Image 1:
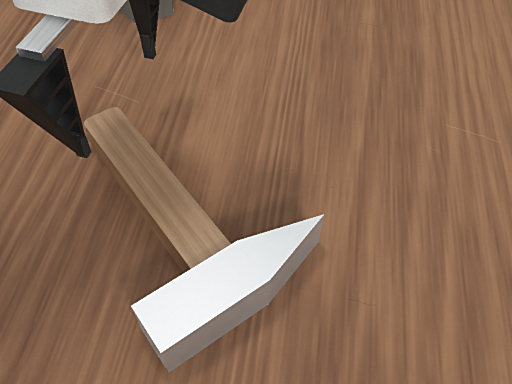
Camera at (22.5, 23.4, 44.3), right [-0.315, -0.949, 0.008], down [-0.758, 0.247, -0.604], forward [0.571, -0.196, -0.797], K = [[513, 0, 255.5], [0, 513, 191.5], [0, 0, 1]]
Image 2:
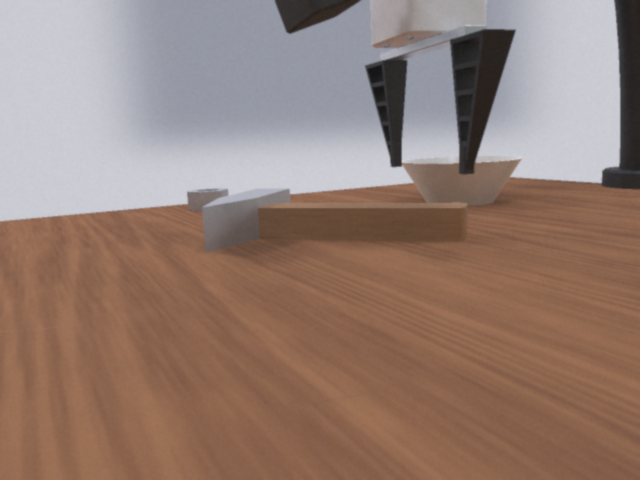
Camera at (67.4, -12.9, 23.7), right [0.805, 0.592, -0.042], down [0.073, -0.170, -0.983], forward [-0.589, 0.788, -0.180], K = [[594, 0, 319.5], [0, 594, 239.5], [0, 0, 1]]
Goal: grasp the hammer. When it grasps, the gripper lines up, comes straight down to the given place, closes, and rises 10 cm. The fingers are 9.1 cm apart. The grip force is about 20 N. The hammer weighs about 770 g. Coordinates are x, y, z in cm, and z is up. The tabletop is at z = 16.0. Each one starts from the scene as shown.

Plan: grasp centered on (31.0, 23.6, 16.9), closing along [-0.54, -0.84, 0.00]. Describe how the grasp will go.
The fingers miss it, and close on air.

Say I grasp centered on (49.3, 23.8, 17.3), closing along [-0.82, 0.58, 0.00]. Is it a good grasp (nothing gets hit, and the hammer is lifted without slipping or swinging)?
No

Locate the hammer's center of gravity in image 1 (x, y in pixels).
(218, 282)
